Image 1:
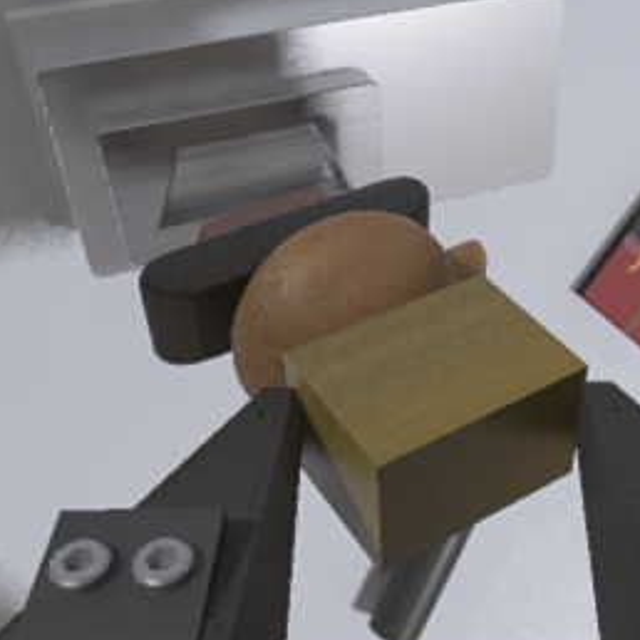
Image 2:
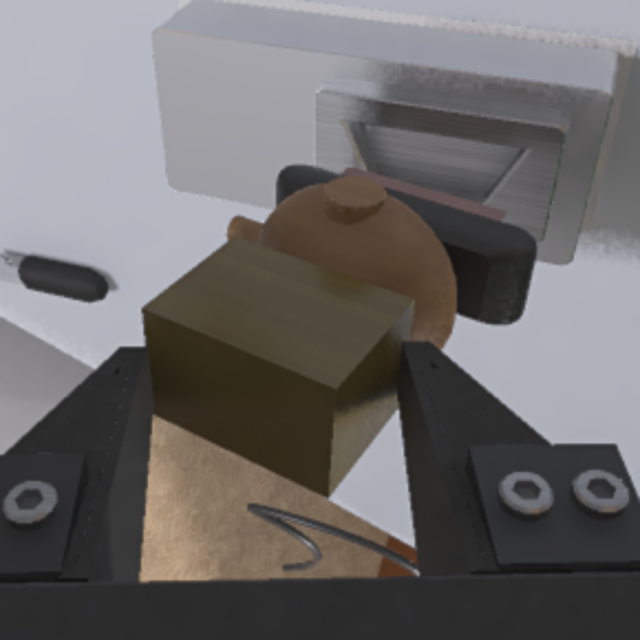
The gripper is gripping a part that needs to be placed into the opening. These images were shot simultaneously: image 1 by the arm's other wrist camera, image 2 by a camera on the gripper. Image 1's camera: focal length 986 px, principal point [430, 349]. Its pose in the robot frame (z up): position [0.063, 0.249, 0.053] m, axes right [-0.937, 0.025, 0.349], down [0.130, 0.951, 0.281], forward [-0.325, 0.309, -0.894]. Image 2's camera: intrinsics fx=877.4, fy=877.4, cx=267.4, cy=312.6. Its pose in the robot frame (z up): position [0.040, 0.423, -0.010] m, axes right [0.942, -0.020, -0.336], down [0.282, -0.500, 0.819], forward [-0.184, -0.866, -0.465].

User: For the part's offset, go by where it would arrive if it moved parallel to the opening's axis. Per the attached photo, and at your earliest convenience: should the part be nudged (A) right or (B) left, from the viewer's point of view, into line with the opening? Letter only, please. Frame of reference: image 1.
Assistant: A

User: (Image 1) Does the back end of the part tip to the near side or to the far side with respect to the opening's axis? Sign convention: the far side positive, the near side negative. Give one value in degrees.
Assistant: 7

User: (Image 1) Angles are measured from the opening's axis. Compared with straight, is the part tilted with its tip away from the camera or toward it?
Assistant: It's tilted with its tip toward the camera.

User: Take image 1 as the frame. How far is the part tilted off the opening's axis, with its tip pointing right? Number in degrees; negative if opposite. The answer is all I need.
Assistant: -10

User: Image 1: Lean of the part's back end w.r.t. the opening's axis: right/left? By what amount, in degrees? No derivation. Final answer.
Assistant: 10° right
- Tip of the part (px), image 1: [262, 232]
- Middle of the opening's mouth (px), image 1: [253, 175]
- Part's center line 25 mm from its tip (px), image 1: [333, 307]
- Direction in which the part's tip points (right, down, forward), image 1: [-0.55, -0.55, 0.62]
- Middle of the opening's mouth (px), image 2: [429, 168]
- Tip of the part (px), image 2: [423, 214]
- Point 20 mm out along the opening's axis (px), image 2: [405, 217]
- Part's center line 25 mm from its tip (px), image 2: [364, 272]
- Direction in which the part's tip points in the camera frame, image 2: [0.54, -0.50, 0.68]
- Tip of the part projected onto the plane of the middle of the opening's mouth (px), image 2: [444, 166]
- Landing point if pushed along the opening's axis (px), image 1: [237, 183]

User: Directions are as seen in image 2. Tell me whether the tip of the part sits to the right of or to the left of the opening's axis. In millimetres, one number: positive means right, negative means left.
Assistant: 3

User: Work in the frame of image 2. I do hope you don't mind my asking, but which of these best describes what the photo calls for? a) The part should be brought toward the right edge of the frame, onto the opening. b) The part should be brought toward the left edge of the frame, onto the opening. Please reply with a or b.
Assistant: b
